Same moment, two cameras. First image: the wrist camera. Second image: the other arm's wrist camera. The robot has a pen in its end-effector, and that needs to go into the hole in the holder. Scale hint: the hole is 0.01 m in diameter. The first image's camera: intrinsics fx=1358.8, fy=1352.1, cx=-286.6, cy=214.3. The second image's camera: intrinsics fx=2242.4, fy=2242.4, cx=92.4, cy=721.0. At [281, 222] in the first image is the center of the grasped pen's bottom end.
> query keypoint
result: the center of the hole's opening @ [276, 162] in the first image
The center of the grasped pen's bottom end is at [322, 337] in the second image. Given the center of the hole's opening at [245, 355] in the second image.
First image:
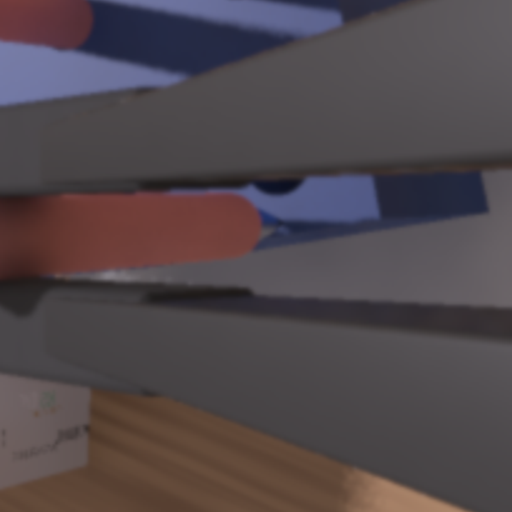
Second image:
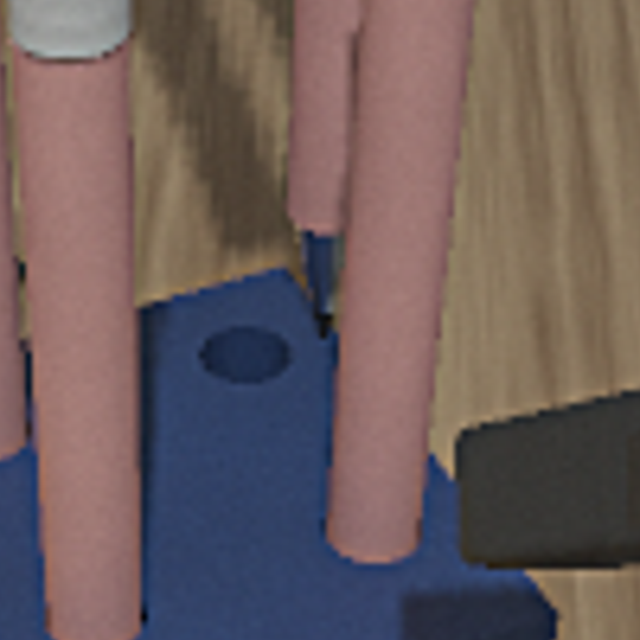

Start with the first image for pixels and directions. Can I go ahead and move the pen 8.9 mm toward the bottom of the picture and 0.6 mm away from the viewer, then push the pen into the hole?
No. That move goes the wrong way. Move the pen 8.9 mm toward the top of the picture and 0.6 mm away from the viewer. Then guide it straight in.
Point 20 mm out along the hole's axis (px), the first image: [213, 161]
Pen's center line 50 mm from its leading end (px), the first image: [102, 232]
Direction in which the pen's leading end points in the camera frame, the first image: [0.72, -0.02, 0.69]
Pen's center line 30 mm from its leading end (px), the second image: [336, 96]
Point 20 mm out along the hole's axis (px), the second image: [249, 199]
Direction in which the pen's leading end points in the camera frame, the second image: [0.03, 0.67, 0.74]
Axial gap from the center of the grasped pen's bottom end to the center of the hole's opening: 0.1 mm
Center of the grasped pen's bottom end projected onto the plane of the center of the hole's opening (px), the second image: [322, 338]
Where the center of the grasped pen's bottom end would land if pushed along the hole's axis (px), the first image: [281, 222]

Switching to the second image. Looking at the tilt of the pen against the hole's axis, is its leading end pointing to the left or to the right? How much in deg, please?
0 degrees

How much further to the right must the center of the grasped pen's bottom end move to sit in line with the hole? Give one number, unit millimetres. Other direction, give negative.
-8.3

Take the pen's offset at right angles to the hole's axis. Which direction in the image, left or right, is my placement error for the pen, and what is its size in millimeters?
Right, 8.3 mm

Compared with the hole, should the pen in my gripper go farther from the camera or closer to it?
It should go closer to the camera.

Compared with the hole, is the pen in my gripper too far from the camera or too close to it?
It's too far from the camera.
